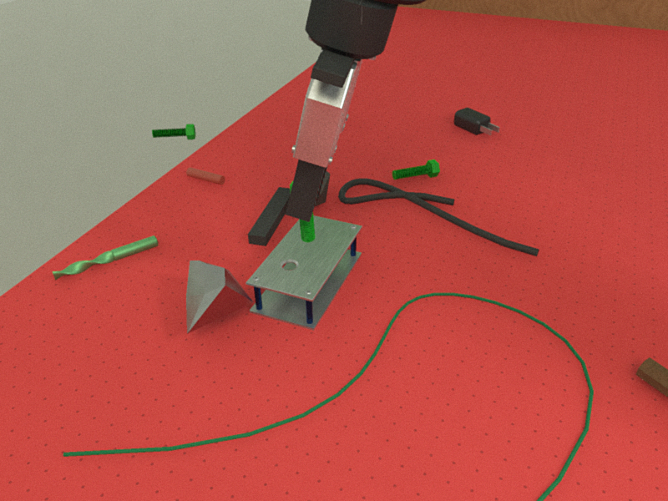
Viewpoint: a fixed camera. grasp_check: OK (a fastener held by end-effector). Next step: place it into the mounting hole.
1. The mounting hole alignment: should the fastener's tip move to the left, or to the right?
left
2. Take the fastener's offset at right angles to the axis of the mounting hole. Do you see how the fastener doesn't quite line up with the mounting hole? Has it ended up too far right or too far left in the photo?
It's ended up too far right.
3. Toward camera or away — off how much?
13.0 mm toward the camera.
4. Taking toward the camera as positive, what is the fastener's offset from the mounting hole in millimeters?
13.0 mm
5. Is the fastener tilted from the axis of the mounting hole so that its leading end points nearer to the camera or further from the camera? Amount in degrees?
further, 6°
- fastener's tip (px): (308, 238)
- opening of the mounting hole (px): (289, 264)
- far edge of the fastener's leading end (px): (307, 233)
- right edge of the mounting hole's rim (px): (296, 264)
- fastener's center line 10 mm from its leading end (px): (307, 227)
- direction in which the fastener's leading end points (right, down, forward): [0.04, 0.74, 0.67]
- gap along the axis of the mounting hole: 31.9 mm
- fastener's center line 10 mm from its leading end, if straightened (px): (307, 226)
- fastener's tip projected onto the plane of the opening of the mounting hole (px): (309, 274)
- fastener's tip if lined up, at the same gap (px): (286, 229)
